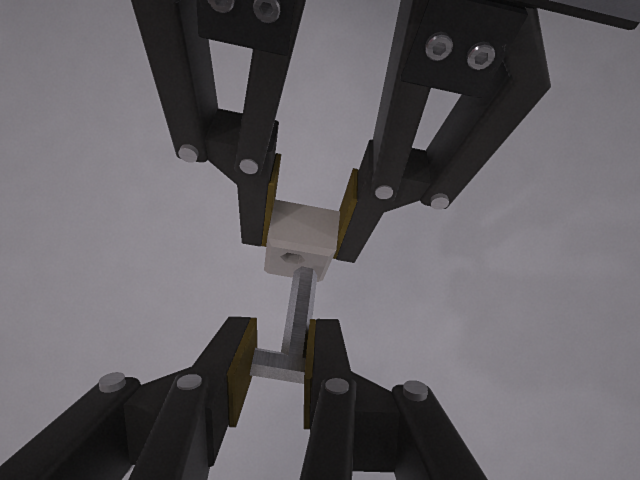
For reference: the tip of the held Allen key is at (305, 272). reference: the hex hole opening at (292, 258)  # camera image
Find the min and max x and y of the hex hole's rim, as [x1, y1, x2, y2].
[280, 252, 305, 264]

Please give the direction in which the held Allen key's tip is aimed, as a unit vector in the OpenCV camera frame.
[0.09, -0.78, 0.62]

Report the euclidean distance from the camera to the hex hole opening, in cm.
12.9 cm

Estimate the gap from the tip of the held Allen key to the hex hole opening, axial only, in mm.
4

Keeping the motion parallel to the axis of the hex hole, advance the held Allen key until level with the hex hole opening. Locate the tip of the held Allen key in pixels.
(307, 261)

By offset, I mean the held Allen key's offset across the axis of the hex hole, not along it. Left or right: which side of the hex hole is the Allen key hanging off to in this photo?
right

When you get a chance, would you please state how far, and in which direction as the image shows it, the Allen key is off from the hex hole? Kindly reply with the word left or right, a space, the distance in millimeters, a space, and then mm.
right 5 mm

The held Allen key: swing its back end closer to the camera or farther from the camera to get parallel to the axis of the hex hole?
Farther

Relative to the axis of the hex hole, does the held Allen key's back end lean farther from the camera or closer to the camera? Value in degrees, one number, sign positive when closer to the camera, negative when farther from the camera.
9
